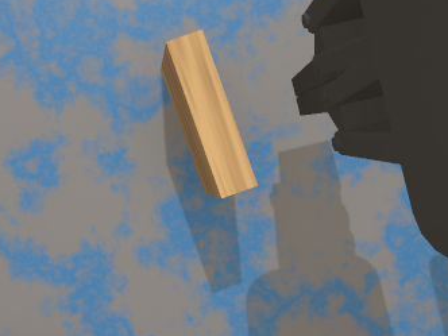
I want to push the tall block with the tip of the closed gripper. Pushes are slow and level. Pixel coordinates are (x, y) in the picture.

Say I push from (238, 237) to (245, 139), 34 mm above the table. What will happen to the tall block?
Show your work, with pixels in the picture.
In the picture, it goes mostly up.
The center of mass is at (203, 120).
The push's line passes right of the center of mass.
Pushing up, right of the center of mass, turns it counterclockwise.
Answer: It slides, and turns counterclockwise by about 15° (seen from above).
